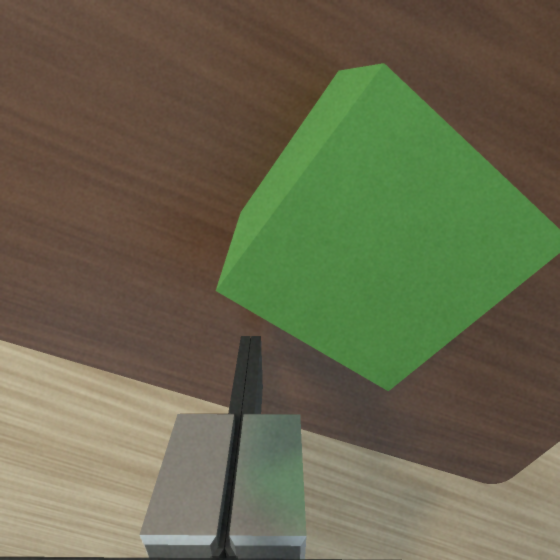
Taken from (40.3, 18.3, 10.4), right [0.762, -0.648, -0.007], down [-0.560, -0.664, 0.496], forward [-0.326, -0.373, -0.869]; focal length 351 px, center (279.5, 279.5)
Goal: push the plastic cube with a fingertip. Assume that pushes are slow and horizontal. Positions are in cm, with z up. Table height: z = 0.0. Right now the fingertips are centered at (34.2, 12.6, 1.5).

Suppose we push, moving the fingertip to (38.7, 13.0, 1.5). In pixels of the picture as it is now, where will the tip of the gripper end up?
(356, 280)

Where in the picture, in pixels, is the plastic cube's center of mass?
(362, 223)

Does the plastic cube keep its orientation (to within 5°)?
No.

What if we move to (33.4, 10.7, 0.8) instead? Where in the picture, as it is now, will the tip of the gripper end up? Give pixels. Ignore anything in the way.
(271, 388)

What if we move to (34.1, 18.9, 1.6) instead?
(91, 232)

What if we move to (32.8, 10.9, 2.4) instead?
(254, 426)

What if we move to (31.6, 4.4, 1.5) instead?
(334, 495)

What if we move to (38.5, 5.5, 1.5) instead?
(466, 416)

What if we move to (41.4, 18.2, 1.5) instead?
(324, 45)

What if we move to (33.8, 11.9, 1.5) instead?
(258, 378)
